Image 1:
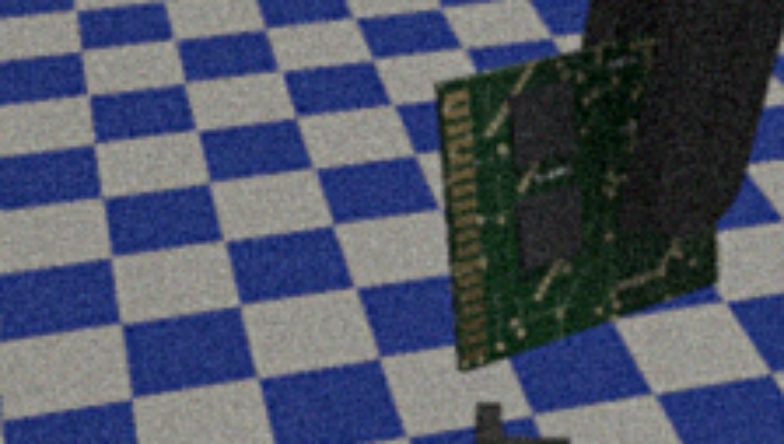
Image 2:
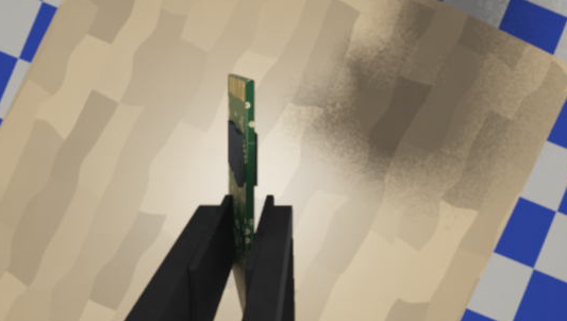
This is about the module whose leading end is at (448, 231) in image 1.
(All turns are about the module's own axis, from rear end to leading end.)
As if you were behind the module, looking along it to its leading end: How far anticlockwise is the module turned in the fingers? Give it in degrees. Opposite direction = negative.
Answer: -15
